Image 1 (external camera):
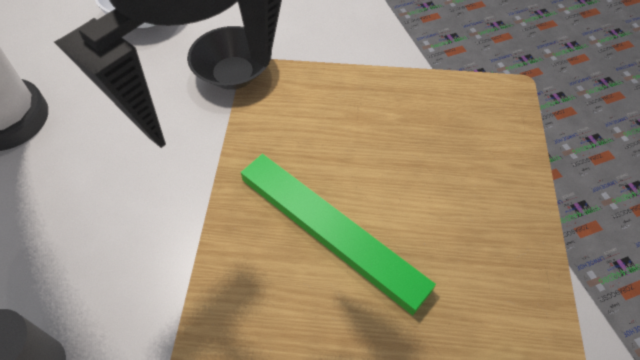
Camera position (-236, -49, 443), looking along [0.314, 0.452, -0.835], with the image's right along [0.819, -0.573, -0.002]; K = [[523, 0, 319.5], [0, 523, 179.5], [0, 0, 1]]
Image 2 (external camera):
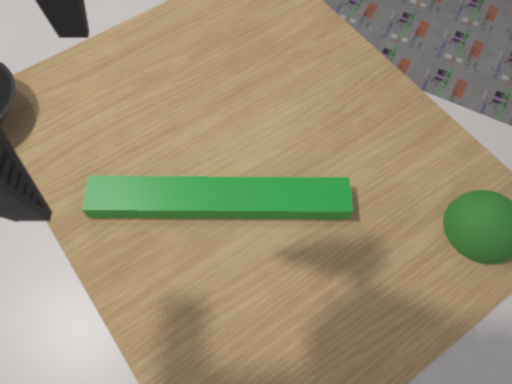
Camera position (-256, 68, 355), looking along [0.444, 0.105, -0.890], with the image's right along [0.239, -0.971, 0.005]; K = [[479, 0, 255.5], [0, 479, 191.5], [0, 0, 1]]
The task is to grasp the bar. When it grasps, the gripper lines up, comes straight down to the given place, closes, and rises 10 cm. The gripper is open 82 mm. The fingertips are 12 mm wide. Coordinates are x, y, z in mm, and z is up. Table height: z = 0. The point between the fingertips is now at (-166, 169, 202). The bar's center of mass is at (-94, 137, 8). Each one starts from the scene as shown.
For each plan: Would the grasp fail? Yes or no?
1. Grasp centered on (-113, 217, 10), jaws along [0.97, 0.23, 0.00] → No
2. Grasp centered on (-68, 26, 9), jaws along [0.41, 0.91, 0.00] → Yes
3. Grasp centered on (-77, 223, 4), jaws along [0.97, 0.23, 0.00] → Yes
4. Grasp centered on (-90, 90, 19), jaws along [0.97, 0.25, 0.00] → Yes
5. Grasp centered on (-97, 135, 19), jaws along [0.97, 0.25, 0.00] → Yes
